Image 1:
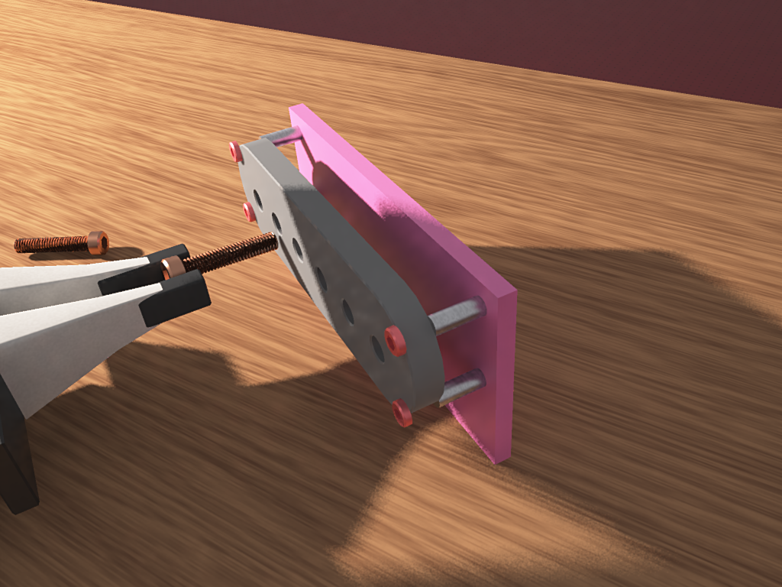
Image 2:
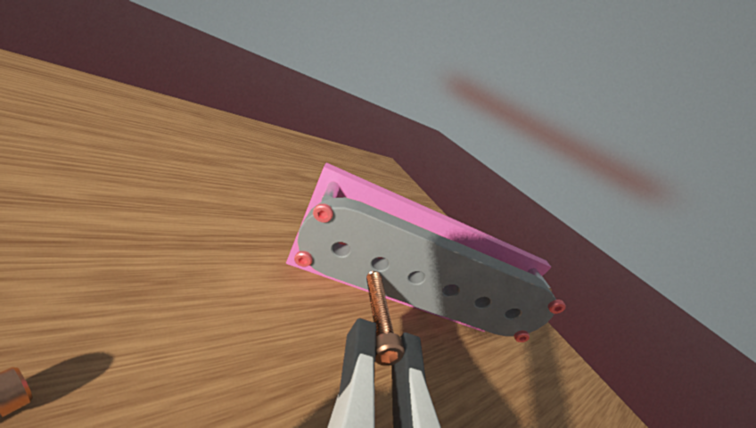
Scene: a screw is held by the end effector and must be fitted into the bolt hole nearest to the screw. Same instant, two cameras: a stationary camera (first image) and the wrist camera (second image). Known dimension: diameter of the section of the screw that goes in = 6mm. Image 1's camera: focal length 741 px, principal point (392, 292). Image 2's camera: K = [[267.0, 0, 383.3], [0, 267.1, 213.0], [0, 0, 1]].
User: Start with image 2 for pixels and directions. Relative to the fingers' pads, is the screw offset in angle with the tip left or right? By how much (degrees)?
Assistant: Left, 7.5°
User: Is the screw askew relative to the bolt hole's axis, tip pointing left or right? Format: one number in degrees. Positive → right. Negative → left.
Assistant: -9.3
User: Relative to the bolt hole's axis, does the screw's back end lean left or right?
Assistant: Right
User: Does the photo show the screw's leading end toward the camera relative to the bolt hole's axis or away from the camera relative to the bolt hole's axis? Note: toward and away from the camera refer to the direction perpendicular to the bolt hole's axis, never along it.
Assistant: Away
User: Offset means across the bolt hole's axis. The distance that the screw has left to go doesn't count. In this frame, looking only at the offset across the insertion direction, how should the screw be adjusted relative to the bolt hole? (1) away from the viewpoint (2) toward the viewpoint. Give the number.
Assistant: 2
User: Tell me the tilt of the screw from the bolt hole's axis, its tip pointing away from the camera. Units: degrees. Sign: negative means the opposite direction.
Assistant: 2.7
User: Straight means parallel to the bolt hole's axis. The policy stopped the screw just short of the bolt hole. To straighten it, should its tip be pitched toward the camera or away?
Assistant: Its tip should be pitched toward the camera.
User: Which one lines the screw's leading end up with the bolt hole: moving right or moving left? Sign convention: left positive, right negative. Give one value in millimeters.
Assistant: -2.5
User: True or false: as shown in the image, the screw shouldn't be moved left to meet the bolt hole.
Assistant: True
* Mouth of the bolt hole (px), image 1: (277, 224)
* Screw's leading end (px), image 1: (274, 240)
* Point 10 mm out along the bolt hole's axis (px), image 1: (246, 234)
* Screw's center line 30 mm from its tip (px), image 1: (182, 270)
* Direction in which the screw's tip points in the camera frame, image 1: [0.81, -0.32, 0.49]
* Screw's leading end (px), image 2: (373, 276)
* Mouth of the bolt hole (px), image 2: (380, 264)
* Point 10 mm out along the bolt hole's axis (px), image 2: (379, 282)
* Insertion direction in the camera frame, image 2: [0.00, -0.50, 0.87]
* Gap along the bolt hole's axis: 1.8 mm
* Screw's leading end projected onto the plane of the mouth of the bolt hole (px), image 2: (373, 273)
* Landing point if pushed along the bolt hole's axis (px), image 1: (279, 238)
